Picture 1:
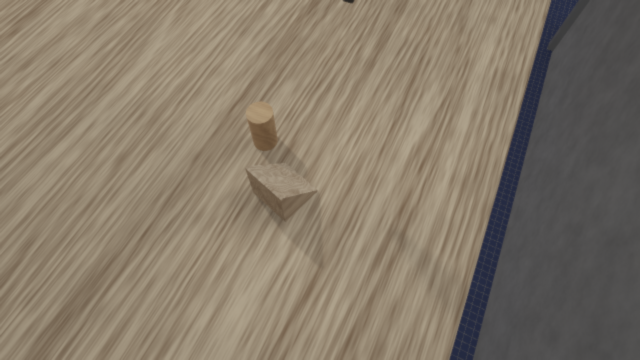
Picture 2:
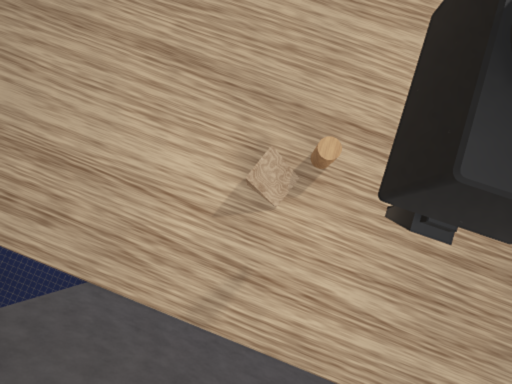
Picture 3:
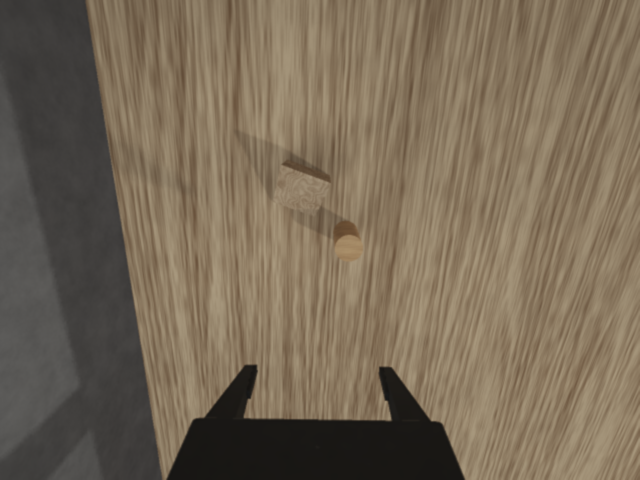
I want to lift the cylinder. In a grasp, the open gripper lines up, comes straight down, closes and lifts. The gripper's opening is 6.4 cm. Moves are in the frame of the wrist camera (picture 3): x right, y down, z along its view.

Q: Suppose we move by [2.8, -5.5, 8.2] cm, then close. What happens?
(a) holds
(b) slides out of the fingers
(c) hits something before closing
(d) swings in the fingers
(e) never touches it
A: e

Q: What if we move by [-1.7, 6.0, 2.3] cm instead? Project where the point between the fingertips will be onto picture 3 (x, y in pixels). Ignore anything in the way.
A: [290, 453]

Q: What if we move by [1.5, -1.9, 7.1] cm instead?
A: [338, 306]

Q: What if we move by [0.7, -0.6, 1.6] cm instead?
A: [329, 348]

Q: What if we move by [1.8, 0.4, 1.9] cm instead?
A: [348, 363]

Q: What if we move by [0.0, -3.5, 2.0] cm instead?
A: [318, 296]

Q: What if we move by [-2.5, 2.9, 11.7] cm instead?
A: [290, 348]

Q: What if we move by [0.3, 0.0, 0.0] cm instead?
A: [323, 368]

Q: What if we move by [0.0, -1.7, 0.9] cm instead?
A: [318, 331]
